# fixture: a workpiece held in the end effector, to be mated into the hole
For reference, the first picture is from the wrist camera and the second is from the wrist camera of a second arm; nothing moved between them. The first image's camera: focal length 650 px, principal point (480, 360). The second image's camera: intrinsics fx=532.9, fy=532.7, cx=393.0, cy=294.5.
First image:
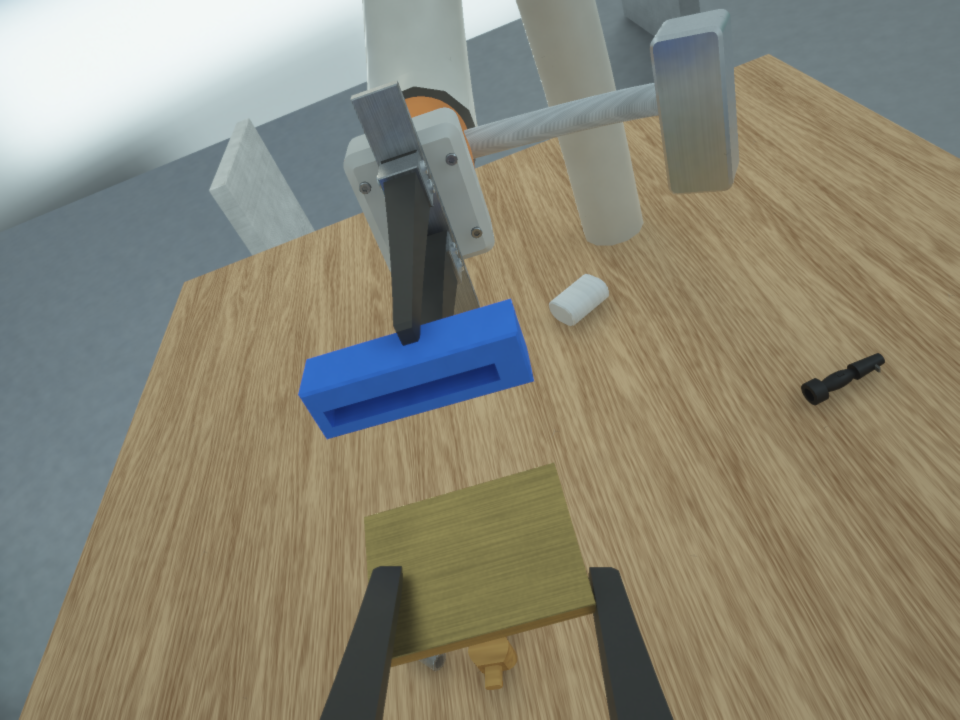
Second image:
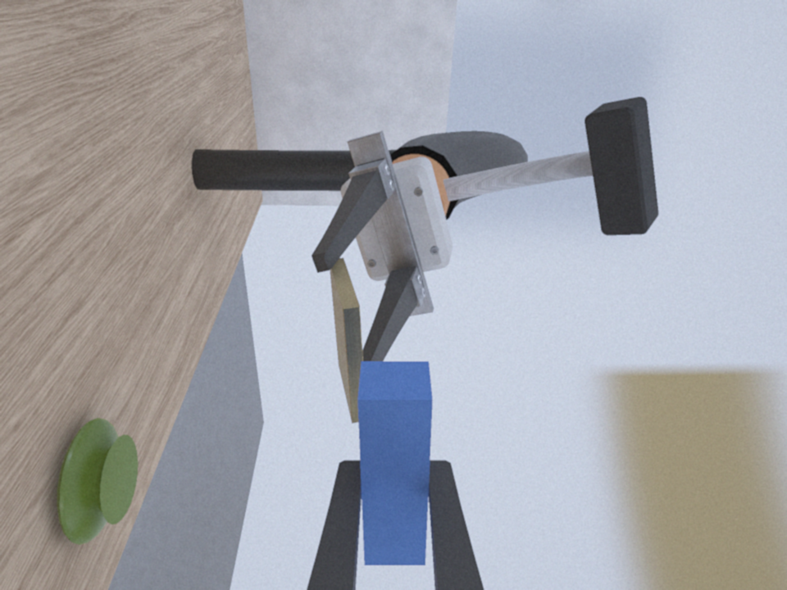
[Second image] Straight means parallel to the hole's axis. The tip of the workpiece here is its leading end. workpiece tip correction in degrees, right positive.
-13.2
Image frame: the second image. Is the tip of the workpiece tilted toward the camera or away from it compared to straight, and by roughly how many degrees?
Away from the camera, 1.6°
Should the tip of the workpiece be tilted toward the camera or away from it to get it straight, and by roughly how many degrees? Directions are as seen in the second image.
Toward the camera, 1.6°
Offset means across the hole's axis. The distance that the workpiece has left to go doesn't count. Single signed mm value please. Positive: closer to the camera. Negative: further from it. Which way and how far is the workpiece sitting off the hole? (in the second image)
8.6
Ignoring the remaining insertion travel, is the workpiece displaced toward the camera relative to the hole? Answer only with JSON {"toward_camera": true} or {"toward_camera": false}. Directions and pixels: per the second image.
{"toward_camera": true}
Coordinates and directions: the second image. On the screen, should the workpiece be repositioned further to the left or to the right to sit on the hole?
It should be repositioned further to the right.
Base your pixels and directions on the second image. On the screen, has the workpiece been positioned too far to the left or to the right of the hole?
It has been positioned too far to the left.
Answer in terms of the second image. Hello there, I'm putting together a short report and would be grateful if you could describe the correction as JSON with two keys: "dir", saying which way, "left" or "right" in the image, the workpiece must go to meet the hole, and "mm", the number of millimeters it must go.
{"dir": "right", "mm": 12.3}
